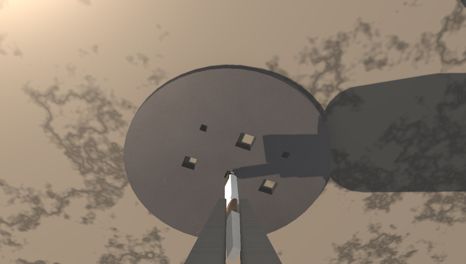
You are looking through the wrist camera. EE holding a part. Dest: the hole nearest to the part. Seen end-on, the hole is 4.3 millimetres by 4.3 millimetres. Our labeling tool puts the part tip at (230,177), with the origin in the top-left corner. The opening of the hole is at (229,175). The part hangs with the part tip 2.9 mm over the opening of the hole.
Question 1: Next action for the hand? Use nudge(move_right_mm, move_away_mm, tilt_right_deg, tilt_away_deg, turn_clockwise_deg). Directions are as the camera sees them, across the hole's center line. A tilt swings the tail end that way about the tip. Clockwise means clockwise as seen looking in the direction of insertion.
nudge(-0.4, 1.1, -1, 14, -4)

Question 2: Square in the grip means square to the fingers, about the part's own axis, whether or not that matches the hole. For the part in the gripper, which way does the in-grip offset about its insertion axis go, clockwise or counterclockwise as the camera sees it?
clockwise
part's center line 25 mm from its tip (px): (231,202)
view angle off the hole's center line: 37°
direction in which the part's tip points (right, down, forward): [-0.02, -0.27, 0.96]
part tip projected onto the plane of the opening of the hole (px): (230,173)
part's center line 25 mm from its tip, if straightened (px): (231,215)
